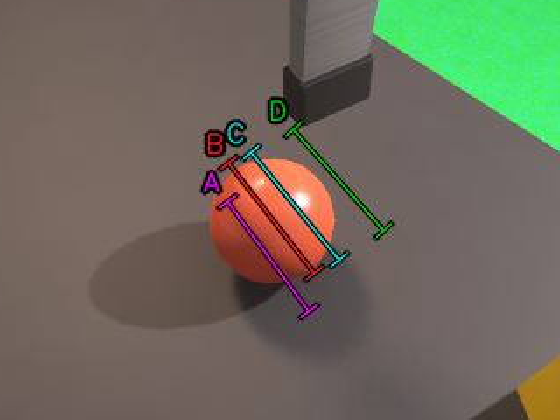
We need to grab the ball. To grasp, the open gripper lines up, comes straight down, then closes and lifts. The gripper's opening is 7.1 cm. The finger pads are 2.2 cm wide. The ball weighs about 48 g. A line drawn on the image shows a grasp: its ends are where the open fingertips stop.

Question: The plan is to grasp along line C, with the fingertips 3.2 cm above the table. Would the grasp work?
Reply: Yes.
